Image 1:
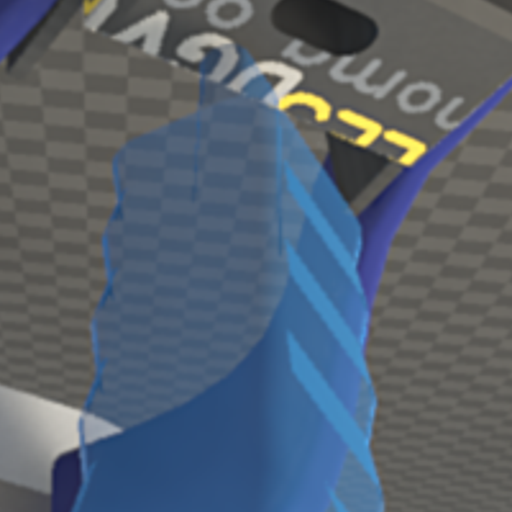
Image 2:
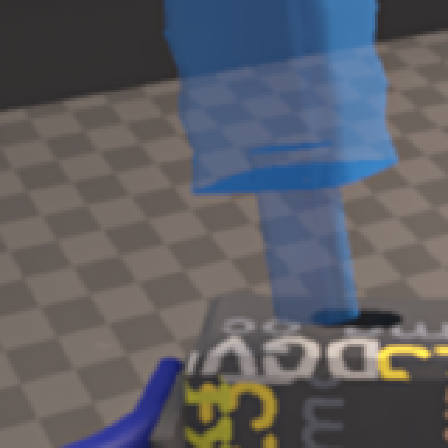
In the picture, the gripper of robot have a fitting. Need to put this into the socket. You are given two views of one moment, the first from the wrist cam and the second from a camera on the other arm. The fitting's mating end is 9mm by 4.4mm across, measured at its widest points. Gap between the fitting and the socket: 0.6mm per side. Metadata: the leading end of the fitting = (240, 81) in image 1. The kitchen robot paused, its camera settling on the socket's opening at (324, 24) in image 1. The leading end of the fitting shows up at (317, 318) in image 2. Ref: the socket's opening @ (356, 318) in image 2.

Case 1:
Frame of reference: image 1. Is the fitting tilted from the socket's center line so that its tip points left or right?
Right
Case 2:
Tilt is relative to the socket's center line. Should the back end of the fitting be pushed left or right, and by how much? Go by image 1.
Right, 3°
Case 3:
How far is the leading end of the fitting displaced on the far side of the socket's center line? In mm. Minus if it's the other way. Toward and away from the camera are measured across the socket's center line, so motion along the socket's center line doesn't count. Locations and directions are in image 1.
+3.0
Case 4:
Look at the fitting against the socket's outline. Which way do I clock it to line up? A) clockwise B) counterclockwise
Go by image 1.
B
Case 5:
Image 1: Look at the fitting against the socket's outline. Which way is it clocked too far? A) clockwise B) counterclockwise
A
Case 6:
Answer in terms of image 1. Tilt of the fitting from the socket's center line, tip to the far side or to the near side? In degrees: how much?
10° to the far side
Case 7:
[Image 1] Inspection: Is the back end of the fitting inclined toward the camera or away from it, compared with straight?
The back end is inclined 10° toward the camera.
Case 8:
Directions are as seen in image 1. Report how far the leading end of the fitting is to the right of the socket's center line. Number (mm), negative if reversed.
-7.9
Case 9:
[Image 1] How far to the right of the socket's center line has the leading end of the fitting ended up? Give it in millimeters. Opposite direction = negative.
-7.9
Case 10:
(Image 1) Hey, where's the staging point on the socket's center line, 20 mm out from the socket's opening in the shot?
(353, 213)
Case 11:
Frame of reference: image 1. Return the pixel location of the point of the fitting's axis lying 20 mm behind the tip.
(237, 250)
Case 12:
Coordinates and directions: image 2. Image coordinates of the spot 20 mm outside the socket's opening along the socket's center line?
(359, 139)
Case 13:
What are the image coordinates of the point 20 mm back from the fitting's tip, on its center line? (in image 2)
(288, 127)
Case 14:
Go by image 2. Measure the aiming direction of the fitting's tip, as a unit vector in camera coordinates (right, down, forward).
[0.14, 0.97, 0.18]
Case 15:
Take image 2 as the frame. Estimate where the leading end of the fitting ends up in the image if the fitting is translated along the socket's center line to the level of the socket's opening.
(316, 343)
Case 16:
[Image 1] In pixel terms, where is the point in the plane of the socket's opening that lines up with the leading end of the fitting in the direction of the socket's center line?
(238, 58)
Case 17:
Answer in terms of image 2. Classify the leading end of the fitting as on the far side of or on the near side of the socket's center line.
Near side
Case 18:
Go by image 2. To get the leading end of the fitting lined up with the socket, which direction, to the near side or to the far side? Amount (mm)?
7.3 mm to the far side
